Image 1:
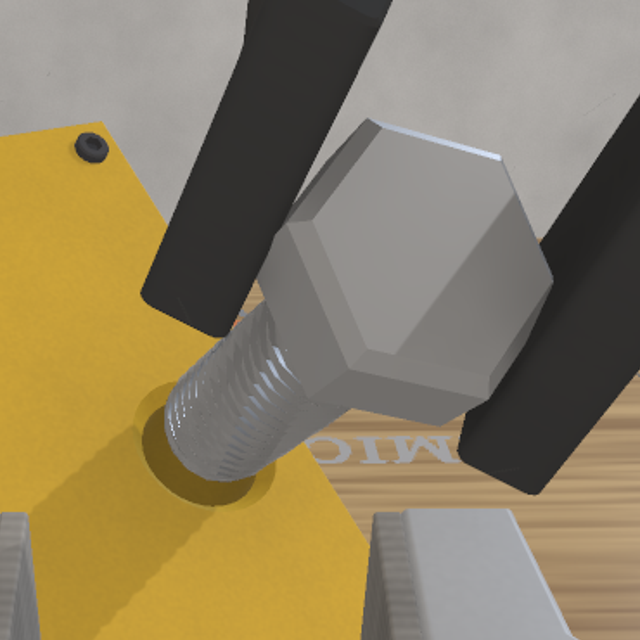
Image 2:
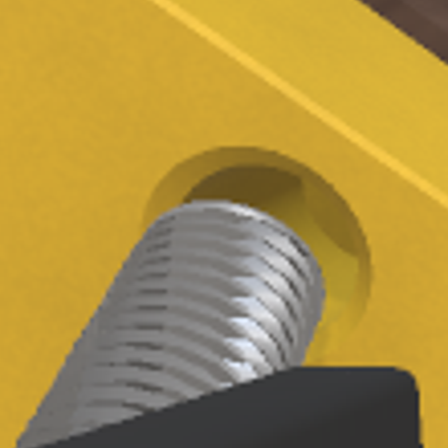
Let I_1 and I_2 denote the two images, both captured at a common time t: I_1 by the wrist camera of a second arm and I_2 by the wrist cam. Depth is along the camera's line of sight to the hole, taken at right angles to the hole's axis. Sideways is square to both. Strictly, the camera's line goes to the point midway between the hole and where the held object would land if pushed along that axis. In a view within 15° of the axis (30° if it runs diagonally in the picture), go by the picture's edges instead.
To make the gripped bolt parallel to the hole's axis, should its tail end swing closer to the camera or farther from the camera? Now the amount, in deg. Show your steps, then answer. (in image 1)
If it were straight, the gripped bolt would be seen about 42° from end-on
It's seen about 26° from end-on
Its tail end leans 42 - 26 = 16° closer to the camera, so its tip points farther from the camera
Answer: 16° farther
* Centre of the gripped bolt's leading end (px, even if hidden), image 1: [218, 425]
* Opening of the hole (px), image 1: [205, 444]
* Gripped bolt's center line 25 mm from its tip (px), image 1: [294, 364]
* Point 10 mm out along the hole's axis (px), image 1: [235, 401]
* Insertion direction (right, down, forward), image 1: [-0.37, 0.44, 0.81]
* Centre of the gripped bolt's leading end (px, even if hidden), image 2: [233, 275]
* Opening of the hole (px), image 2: [256, 259]
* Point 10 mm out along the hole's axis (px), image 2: [209, 286]
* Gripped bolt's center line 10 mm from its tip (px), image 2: [202, 337]
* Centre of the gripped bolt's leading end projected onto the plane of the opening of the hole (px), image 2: [256, 262]
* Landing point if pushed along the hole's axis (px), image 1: [204, 445]
